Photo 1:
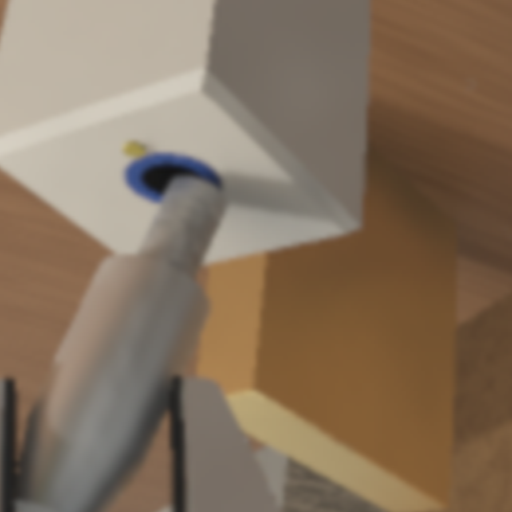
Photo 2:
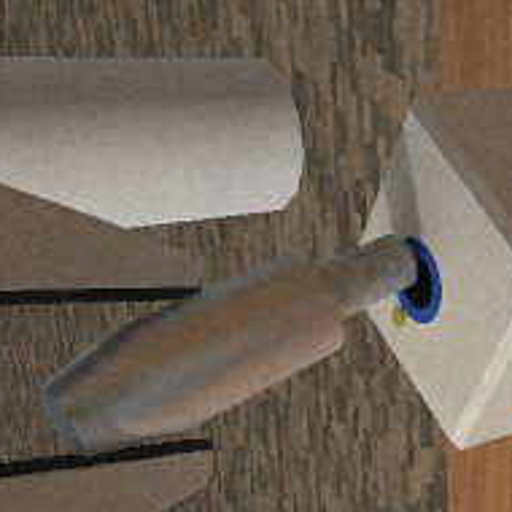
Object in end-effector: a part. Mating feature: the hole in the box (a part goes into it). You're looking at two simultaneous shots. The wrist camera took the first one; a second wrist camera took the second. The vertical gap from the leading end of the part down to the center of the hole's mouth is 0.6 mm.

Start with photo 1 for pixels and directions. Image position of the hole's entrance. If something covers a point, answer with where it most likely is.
[173, 180]
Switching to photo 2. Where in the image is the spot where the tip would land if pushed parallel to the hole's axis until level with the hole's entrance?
[411, 255]
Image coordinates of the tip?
[405, 256]
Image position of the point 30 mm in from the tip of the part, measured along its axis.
[102, 403]
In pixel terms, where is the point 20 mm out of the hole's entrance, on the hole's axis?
[213, 318]
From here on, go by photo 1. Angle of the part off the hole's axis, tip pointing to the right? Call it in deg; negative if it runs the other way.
15
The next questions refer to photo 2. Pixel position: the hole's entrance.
[416, 280]
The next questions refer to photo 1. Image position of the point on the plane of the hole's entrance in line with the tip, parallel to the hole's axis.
[202, 184]
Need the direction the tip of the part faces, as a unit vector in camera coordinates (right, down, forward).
[0.38, -0.87, 0.32]
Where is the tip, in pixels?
[201, 190]
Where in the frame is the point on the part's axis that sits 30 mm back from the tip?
[65, 485]
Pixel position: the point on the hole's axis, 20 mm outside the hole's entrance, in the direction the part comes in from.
[144, 384]
